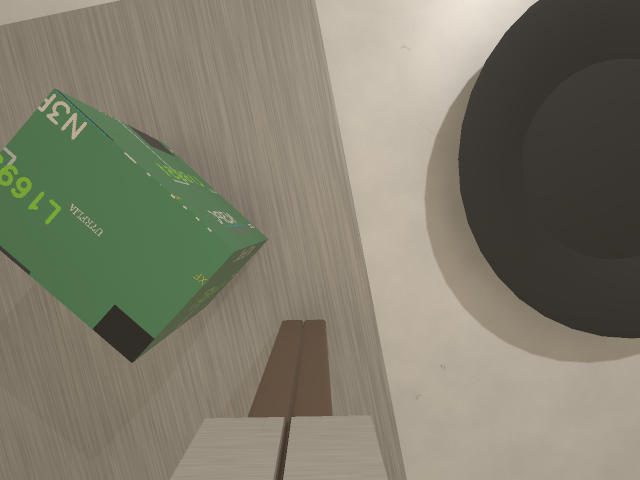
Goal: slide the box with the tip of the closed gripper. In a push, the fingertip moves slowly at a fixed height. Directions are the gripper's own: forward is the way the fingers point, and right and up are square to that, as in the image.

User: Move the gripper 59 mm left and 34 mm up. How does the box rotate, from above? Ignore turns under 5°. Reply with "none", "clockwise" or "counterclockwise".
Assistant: clockwise

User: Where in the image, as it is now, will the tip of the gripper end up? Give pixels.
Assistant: (204, 281)

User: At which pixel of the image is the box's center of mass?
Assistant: (151, 228)
